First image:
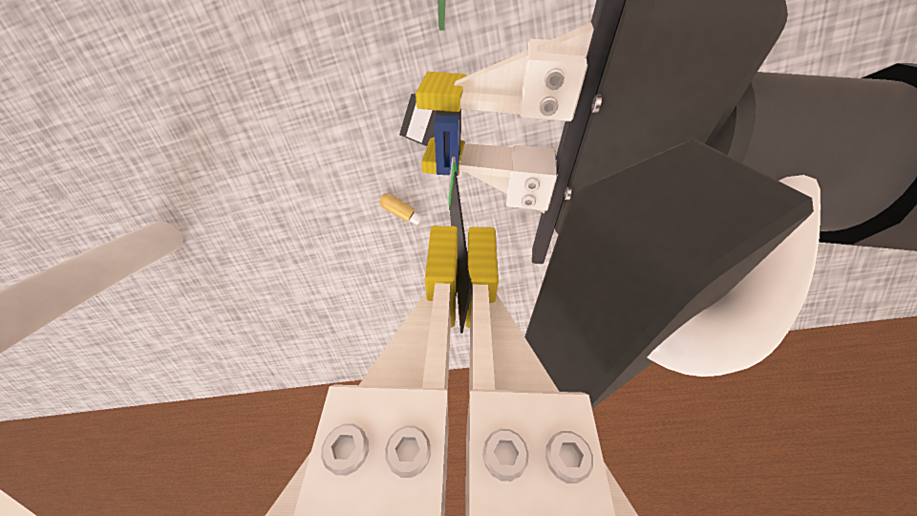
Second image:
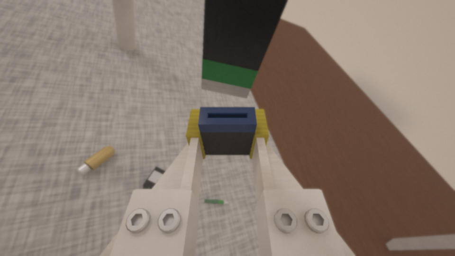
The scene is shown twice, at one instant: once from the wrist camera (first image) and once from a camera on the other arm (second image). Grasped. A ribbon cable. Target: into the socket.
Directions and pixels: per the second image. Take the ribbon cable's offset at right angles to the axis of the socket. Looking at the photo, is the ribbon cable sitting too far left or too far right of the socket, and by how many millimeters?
Too far left, 1 mm

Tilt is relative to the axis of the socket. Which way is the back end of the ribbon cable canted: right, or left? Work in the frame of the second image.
It's canted right.

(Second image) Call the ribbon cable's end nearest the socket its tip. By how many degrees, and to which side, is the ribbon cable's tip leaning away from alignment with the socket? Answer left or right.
9 degrees, left

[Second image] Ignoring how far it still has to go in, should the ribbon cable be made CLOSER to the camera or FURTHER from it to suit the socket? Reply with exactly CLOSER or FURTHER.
FURTHER

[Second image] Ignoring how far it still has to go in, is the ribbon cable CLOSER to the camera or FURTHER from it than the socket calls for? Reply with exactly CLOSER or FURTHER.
CLOSER

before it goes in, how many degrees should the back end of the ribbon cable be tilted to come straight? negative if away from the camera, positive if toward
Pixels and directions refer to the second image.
-7°

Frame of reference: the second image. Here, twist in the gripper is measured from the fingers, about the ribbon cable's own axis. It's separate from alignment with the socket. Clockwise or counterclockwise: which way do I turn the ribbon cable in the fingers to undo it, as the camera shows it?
counterclockwise

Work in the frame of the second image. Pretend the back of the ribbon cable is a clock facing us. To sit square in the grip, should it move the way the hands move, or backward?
It should move backward, 6°.

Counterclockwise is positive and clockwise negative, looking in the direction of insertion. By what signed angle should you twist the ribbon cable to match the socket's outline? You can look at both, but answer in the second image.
+7°

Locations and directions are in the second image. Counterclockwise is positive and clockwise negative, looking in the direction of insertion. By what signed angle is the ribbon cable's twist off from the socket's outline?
-7°

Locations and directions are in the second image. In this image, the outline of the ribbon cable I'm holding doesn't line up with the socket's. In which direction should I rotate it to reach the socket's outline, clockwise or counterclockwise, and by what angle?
Counterclockwise, 7°.
